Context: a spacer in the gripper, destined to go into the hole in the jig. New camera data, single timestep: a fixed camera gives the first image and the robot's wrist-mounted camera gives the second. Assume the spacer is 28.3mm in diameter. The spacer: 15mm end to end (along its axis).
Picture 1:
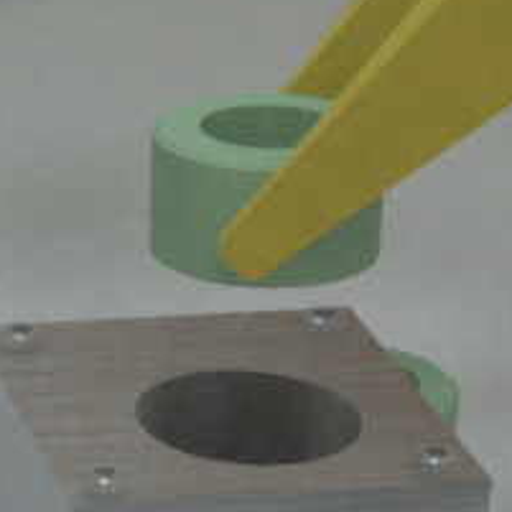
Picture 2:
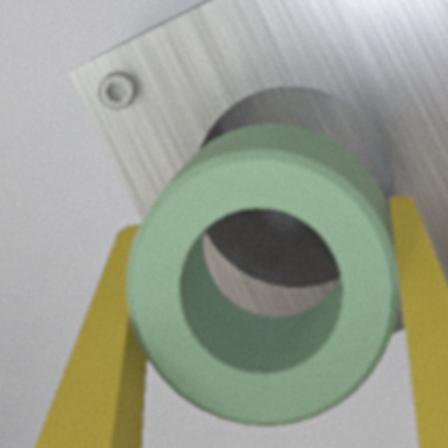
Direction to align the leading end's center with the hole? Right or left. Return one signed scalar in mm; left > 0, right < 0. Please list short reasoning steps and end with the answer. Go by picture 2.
Leading end at (274, 244), hole at (293, 187)
Gap along the axis ≈ 22.8 mm
Pushed straight in, it lands at (293, 187)
Its miss has a component of 0.0 px left
Scale that way ≈ 7.13 px/mm
Offset = 0.0 / 7.13 = 0.0 mm
Answer: 0.0

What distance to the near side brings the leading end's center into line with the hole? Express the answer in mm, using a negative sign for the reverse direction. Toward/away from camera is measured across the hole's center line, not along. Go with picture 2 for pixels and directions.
0.0

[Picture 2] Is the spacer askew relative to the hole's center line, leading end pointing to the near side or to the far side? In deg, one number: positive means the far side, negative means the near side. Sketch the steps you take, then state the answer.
If it were straight, the spacer would be seen about 21° from end-on
It's seen about 18° from end-on
Its rear end leans 21 - 18 = 3° to the near side, so its leading end points to the far side
Answer: 3

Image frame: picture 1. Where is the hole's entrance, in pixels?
(248, 416)

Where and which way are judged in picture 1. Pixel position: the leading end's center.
(263, 247)

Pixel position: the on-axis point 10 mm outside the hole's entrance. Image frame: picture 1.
(254, 343)

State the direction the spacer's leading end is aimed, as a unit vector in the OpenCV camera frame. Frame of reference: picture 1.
[0.00, 0.89, 0.46]

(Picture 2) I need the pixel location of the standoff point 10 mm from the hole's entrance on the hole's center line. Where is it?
(285, 209)

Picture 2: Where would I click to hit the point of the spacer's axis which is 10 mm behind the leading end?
(266, 272)

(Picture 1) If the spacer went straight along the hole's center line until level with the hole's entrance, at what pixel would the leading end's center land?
(248, 416)

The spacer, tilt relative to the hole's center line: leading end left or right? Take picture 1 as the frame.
Right

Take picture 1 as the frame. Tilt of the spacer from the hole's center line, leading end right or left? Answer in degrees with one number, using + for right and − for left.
2
